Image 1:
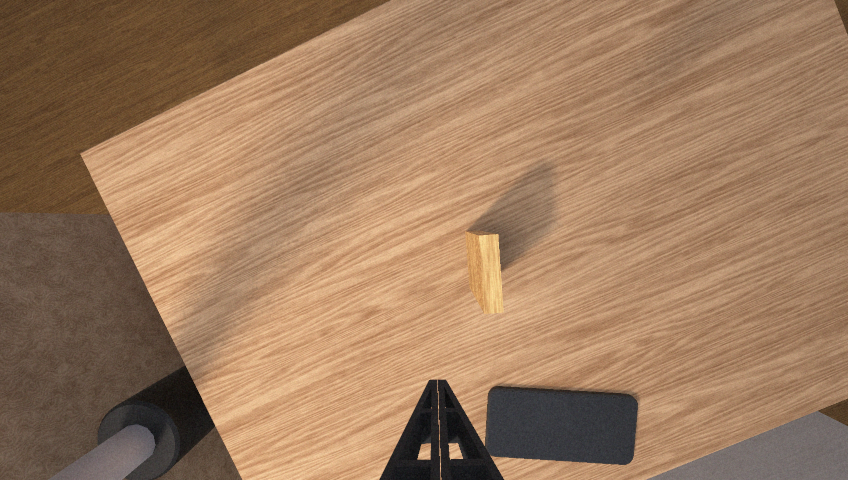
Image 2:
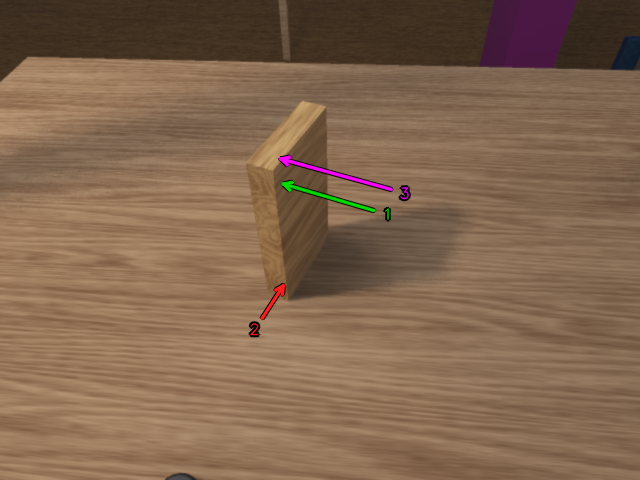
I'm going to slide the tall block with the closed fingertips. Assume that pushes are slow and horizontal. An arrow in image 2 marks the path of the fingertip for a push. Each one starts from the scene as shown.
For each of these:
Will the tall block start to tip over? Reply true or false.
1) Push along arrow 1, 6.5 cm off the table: true
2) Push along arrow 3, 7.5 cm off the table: true
